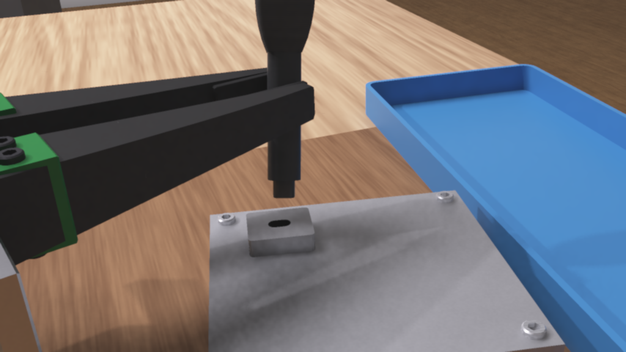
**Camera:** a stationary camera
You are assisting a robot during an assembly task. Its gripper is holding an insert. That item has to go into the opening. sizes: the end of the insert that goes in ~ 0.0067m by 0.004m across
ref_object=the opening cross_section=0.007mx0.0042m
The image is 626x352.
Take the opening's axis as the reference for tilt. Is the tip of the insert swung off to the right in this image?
No.

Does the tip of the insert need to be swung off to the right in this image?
Yes.

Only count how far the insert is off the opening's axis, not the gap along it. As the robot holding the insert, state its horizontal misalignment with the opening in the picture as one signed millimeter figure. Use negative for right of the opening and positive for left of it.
-2.0 mm

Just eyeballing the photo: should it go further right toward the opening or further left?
It should go further left.

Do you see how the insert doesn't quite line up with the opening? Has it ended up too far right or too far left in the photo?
It's ended up too far right.

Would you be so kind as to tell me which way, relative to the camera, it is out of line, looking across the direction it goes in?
Away from the camera

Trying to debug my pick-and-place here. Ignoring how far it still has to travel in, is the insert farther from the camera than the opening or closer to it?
Farther

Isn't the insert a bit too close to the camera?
No

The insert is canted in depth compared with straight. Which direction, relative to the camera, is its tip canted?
Toward the camera

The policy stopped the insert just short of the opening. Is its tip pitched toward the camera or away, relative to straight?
Its tip is pitched toward the camera.

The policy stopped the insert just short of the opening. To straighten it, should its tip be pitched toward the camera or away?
Its tip should be pitched away from the camera.
